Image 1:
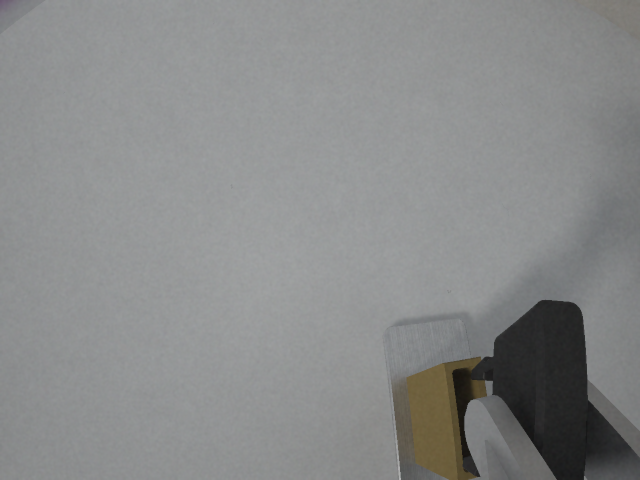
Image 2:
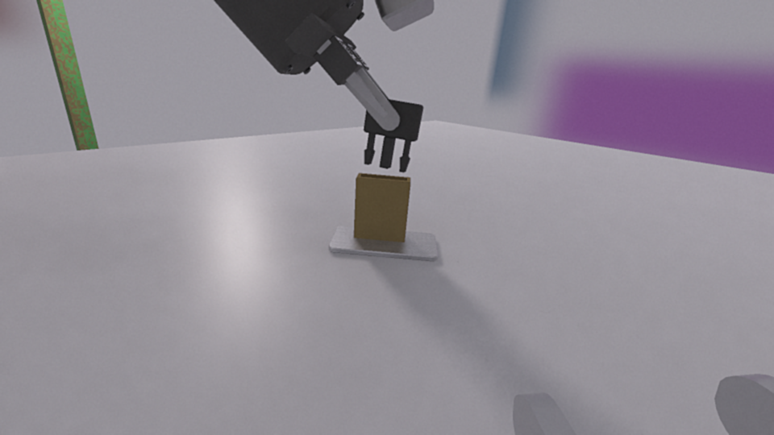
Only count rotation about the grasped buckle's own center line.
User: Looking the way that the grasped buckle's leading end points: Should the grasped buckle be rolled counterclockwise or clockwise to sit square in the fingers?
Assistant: counterclockwise
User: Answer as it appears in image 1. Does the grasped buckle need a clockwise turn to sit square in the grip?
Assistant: no
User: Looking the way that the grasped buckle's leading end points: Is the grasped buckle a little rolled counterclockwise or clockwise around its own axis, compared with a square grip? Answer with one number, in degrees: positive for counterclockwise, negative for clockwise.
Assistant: -15
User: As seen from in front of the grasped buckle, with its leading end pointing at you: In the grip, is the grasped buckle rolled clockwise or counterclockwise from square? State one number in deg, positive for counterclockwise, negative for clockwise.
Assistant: 15
